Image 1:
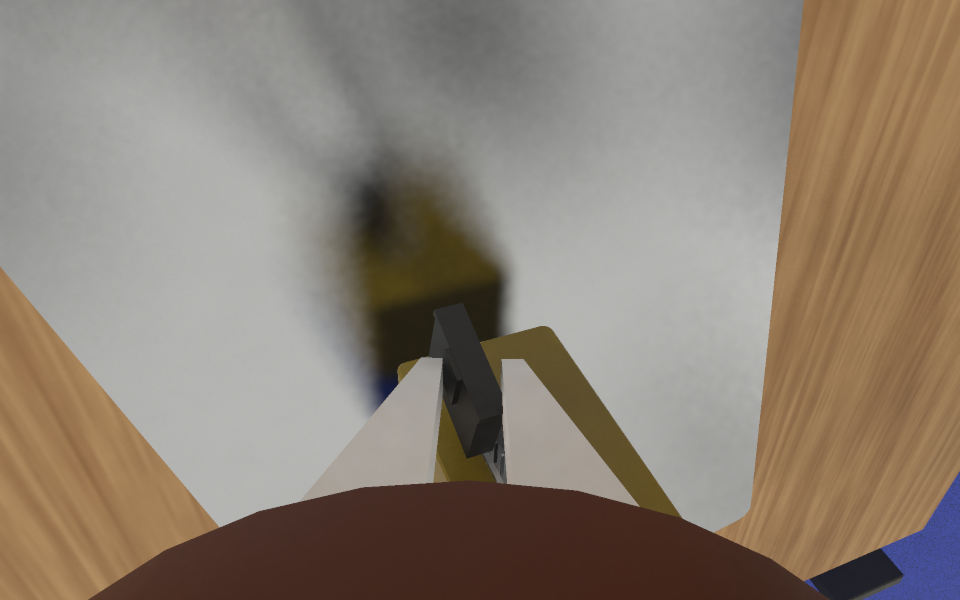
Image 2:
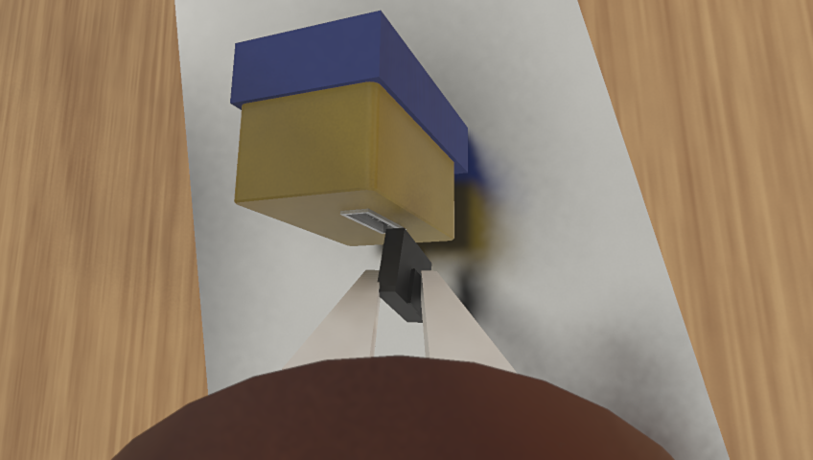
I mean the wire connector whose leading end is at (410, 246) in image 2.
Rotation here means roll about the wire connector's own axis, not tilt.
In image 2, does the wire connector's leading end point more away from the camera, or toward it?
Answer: Away
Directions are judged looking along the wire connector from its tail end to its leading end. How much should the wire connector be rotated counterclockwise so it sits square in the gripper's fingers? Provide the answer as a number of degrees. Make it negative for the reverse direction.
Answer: -22
